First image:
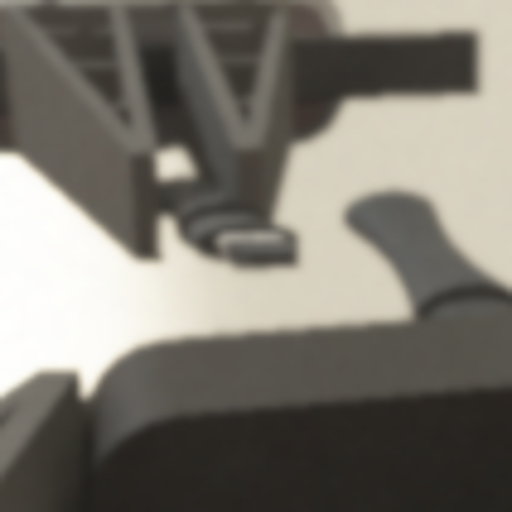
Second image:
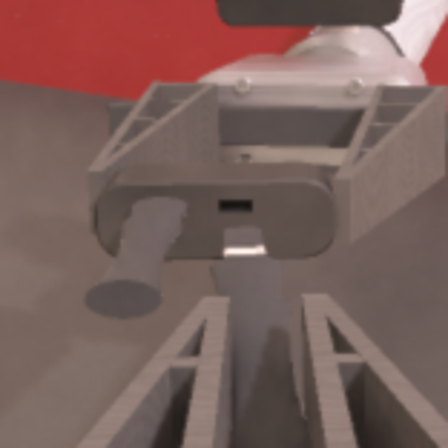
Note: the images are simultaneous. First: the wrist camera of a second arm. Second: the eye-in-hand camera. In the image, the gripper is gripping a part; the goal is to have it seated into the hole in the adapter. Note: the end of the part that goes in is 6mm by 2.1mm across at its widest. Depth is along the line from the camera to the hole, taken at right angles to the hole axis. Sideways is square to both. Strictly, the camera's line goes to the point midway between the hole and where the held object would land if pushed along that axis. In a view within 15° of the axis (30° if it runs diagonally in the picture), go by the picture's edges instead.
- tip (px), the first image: (272, 260)
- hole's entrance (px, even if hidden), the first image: (339, 383)
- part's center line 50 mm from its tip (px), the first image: (195, 208)
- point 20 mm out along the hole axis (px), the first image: (302, 308)
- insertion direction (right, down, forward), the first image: [0.23, 0.27, -0.93]
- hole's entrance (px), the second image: (235, 206)
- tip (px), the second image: (241, 231)
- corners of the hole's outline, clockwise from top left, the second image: (218, 200), (252, 199), (252, 212), (218, 213)
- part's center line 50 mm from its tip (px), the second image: (265, 403)
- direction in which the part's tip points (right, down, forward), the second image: [-0.09, -0.40, 0.91]
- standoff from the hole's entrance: 27.2 mm
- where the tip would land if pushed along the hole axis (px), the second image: (243, 192)
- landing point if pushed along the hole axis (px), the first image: (317, 353)
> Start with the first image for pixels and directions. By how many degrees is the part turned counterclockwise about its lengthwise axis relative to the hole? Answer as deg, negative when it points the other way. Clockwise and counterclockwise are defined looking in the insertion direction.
0
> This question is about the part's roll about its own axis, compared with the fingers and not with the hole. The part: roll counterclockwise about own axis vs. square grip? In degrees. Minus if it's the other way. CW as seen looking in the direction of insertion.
0
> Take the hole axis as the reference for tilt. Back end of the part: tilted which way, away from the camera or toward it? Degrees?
Away from the camera, 6°
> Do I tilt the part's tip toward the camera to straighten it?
No.
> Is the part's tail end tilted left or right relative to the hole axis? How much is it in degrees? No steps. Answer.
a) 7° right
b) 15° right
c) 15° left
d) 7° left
d
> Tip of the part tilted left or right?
Right
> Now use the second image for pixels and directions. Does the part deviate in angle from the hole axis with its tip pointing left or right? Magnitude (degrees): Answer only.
left, 4°
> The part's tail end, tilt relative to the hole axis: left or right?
right
